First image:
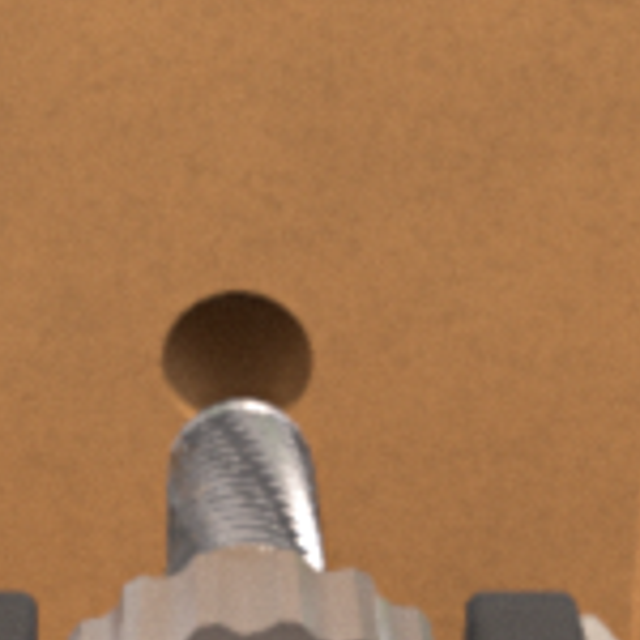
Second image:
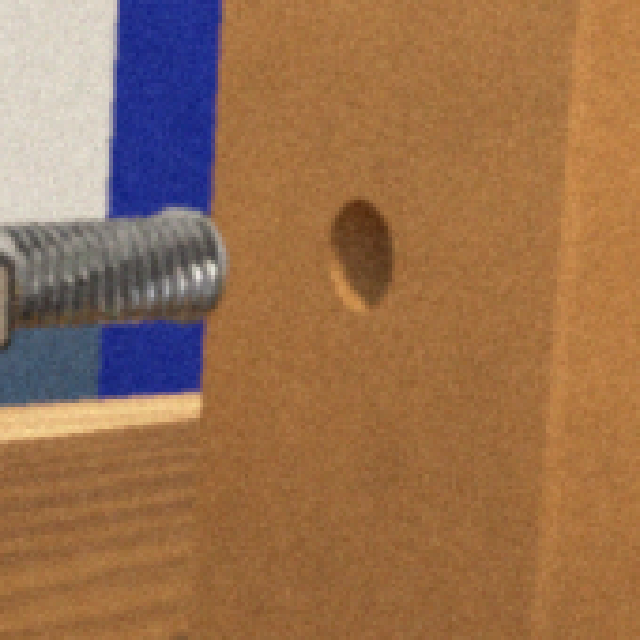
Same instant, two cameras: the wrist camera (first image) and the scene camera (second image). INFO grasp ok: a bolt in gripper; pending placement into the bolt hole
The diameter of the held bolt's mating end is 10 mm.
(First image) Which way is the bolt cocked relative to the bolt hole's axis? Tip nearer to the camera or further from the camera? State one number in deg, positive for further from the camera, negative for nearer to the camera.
0
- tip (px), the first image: [240, 465]
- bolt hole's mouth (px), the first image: [237, 362]
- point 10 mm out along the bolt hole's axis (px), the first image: [239, 415]
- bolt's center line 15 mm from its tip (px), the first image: [245, 565]
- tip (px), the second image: [203, 266]
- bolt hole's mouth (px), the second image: [360, 255]
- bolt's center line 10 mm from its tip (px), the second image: [111, 271]
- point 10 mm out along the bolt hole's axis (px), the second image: [275, 259]
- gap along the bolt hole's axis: 18 mm
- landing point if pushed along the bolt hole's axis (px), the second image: [360, 257]
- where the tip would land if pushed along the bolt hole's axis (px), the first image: [236, 365]
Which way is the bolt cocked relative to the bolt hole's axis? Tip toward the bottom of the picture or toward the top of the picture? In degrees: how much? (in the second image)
0 degrees
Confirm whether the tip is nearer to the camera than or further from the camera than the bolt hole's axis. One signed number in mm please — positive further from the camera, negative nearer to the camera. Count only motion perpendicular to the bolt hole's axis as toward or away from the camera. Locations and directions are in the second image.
0
